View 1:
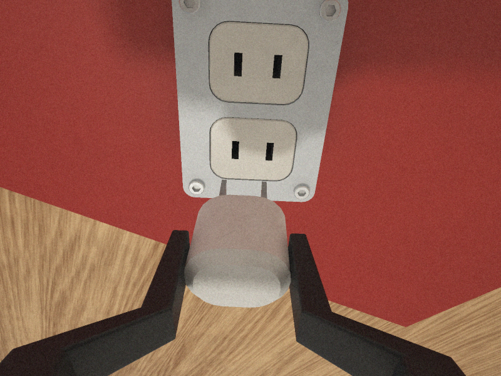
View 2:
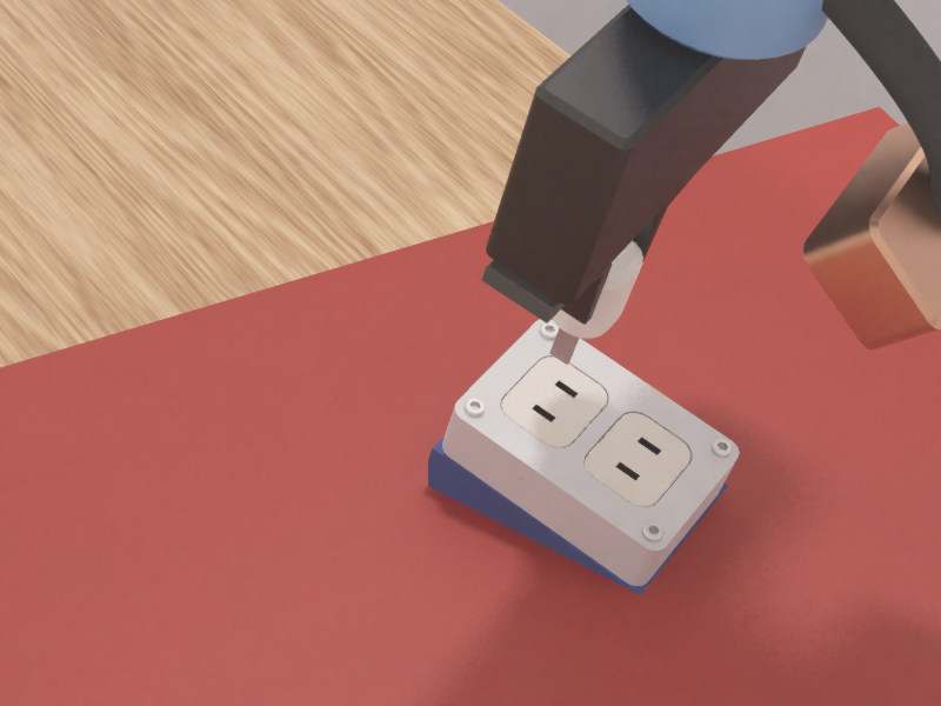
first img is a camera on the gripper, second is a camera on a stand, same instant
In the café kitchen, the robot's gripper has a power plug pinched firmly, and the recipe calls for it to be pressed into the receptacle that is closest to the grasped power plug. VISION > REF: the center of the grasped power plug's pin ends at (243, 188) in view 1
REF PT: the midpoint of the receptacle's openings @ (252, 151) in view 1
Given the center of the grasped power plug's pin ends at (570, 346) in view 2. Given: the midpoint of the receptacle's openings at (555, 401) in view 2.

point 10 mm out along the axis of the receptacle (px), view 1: (252, 164)
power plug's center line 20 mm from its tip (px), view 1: (241, 227)
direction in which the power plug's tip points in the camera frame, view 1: [0.02, -0.54, 0.84]
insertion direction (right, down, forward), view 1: [0.00, -0.54, 0.84]
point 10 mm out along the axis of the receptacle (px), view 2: (563, 380)
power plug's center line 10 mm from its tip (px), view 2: (579, 324)
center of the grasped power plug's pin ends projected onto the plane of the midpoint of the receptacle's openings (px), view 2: (552, 391)
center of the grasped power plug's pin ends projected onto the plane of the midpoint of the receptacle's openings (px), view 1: (244, 157)
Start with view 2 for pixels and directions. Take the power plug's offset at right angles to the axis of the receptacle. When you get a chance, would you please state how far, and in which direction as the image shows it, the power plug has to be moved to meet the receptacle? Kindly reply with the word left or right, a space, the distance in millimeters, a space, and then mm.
right 1.8 mm
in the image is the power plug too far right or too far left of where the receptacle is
too far left
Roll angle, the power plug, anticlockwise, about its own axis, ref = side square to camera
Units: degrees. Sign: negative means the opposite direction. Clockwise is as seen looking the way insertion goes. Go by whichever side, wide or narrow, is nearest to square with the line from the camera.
-15.9
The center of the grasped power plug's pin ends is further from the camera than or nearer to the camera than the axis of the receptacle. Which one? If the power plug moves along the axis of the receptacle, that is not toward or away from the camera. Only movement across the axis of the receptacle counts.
further
